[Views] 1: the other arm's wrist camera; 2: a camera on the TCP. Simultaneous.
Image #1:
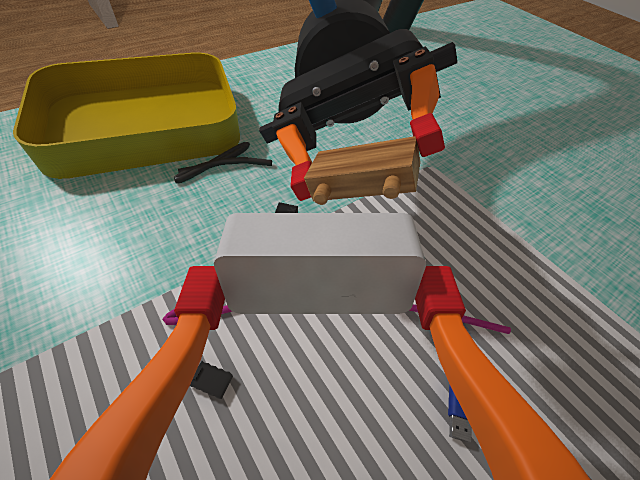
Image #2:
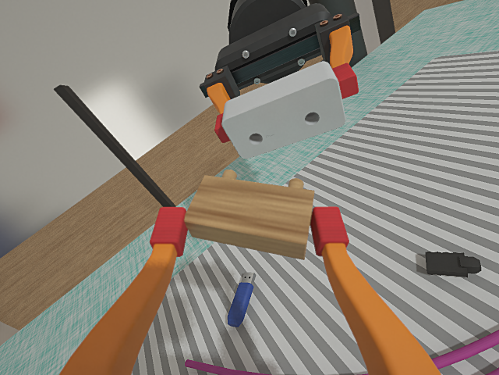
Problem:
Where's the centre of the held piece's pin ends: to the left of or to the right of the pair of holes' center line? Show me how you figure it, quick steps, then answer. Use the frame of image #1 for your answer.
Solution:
Leading end at [353, 196], pair of holes at [323, 250]
Gap along the axis ≈ 28.3 mm
Pushed straight in, it lands at [359, 251]
Its miss has a component of 35.9 px right
Scale that way ≈ 3.14 px/mm
Offset = 35.9 / 3.14 = 11.4 mm
Answer: Right
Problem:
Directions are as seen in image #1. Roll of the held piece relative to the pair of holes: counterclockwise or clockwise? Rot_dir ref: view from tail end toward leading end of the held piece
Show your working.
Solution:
Across its leading end, its midline runs from [313, 200] to [398, 192]
Matched to the pair of holes, that would run from [310, 189] to [398, 204]
So it's rolled about 19° clockwise
Answer: Clockwise
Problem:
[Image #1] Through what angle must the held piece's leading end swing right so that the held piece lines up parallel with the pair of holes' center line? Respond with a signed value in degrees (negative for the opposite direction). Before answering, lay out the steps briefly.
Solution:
Leading end at [353, 196]
20 mm back along its center line: [363, 168]
If it were straight, that would be at [350, 167]
The difference has a component of 13.3 px right
At about 2.39 px/mm, that's 13.3 / 2.39 = 5.6 mm
Its tail end leans asin(5.6 / 20) = 16° that way, so its leading end points left
Answer: 16
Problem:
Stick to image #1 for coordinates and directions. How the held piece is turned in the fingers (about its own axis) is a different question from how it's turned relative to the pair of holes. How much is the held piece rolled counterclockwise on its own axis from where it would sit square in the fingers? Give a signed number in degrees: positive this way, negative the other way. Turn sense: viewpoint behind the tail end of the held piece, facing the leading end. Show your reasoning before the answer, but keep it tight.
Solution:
Across its leading end, its midline runs from [313, 200] to [398, 192]
Square in the fingers, that would run from [314, 203] to [397, 188]
So it's rolled about 6° counterclockwise
Answer: 6
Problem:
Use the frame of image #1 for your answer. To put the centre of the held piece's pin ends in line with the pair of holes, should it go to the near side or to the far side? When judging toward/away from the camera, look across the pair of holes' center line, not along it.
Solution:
Near side
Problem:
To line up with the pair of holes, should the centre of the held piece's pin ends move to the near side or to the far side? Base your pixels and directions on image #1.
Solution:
Near side
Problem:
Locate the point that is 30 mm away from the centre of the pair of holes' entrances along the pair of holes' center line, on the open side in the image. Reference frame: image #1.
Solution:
[323, 193]
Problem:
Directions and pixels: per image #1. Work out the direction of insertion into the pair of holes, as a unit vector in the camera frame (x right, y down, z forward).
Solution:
[0.00, 0.71, -0.71]
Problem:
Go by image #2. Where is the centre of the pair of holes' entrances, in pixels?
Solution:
[283, 129]
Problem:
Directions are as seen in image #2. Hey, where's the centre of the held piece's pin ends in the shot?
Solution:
[262, 177]
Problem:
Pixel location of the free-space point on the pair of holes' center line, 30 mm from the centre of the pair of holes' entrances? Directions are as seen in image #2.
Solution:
[289, 171]
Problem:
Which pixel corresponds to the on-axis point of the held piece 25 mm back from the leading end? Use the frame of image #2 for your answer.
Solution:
[246, 228]
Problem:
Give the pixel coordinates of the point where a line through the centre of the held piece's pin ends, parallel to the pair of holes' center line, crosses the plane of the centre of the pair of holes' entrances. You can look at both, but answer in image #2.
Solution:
[261, 138]
